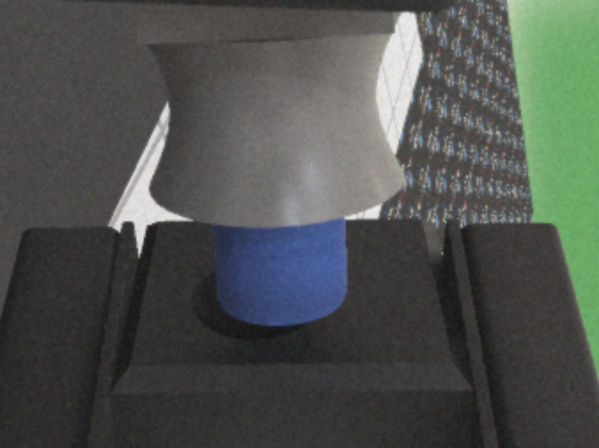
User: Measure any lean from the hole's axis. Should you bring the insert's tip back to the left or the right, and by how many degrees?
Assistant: The left, 2°

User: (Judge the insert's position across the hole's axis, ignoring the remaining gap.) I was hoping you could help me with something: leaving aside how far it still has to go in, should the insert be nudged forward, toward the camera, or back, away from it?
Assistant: back

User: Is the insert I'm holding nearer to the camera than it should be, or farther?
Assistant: It's nearer than it should be.

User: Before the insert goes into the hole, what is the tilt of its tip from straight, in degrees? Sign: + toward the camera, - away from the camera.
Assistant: +11°

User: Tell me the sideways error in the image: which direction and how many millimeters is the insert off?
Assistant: Right, 2.0 mm

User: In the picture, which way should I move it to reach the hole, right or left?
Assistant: left

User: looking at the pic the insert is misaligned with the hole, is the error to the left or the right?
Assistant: to the right
